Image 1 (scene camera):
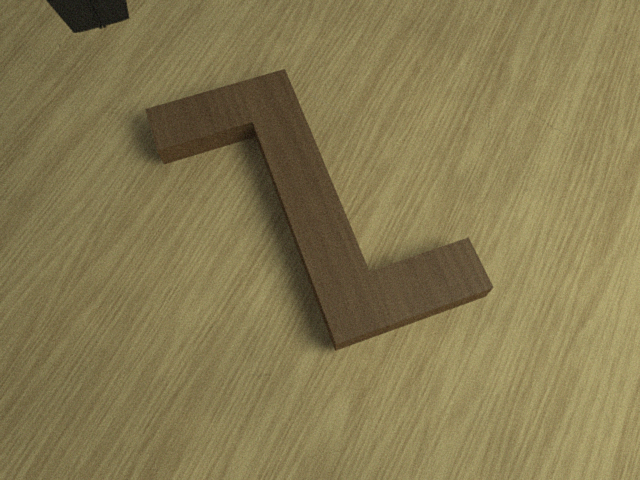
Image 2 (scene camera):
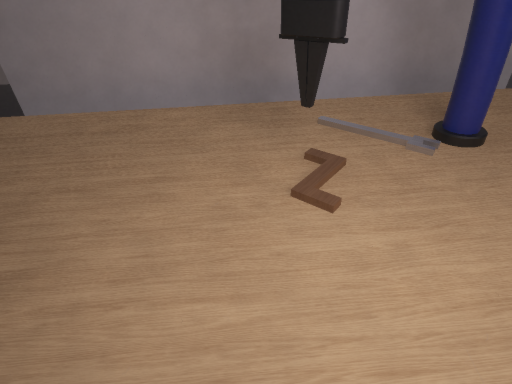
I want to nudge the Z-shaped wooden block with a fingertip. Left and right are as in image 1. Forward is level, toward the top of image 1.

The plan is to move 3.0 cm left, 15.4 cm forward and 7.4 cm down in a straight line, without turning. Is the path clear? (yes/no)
yes
